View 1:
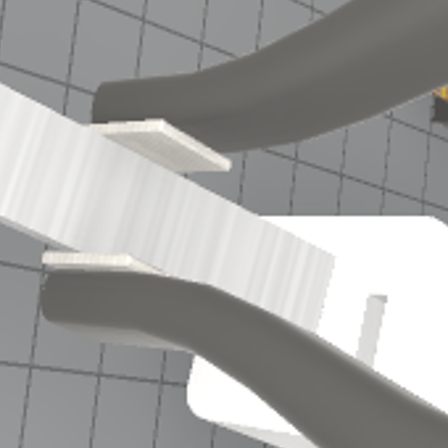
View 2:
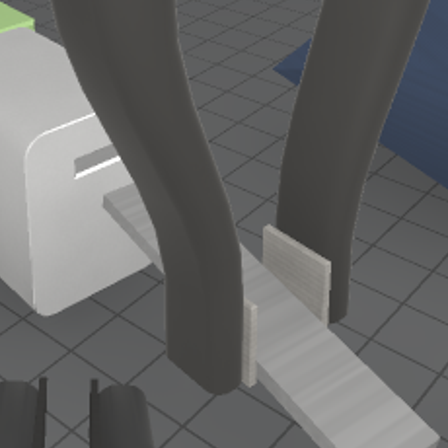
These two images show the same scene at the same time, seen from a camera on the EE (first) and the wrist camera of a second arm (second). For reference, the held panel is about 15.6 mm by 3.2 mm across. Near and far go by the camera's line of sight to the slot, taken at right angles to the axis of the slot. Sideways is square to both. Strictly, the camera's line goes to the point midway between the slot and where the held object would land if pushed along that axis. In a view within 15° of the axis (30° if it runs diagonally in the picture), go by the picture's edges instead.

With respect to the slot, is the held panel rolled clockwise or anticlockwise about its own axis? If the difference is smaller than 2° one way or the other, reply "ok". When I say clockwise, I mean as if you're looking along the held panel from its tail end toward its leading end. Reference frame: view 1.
ok

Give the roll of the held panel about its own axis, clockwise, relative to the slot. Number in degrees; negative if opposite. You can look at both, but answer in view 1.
+1

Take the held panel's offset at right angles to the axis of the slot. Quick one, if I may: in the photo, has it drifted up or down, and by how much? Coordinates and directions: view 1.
Up, 1.7 mm

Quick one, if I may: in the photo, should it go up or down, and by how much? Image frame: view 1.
Down, 1.7 mm

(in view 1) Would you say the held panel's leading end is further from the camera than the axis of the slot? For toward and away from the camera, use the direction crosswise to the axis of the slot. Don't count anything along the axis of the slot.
Yes

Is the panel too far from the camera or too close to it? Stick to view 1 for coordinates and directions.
Too far from the camera, by 1.9 mm.

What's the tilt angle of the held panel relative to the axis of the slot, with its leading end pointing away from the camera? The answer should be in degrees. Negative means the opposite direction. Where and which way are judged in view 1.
-12
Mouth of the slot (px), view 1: [364, 342]
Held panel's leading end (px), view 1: [317, 306]
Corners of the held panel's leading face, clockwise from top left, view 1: [322, 257], [337, 256], [311, 357], [297, 356]
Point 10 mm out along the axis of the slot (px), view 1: [327, 324]
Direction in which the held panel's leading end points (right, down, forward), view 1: [0.80, 0.38, 0.47]
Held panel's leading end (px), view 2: [133, 187]
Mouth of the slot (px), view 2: [107, 155]
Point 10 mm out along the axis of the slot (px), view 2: [136, 175]
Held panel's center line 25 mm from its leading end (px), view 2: [213, 270]
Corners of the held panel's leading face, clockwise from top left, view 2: [103, 193], [164, 169], [162, 181], [101, 206]
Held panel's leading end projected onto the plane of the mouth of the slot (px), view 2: [99, 164]
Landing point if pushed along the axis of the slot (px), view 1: [360, 328]
